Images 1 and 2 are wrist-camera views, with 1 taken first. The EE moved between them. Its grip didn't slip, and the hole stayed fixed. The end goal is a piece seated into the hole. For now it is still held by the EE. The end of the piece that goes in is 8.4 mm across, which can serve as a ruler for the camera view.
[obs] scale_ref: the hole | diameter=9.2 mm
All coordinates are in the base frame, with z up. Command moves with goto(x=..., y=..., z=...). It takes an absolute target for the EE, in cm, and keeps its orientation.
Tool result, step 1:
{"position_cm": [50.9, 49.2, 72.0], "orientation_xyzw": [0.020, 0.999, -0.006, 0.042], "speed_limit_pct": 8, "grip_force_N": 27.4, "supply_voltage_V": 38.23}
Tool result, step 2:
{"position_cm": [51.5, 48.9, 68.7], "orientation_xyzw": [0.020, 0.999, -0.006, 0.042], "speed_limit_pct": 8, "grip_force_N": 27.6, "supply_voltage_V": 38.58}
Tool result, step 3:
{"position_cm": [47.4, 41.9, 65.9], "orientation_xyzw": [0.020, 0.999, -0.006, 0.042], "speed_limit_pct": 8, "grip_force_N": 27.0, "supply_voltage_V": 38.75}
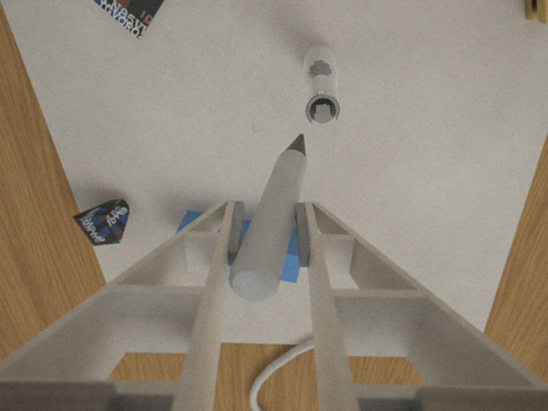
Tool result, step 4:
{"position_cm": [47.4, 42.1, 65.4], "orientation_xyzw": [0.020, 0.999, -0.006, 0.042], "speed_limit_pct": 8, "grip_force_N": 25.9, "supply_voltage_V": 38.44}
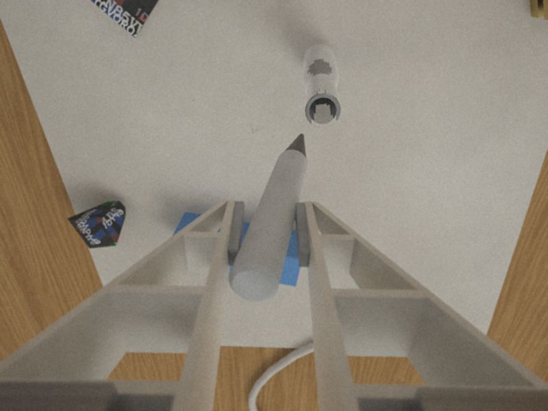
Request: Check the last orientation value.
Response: [0.020, 0.999, -0.006, 0.042]
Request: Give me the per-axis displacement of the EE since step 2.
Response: [-4.1, -6.8, -3.3]
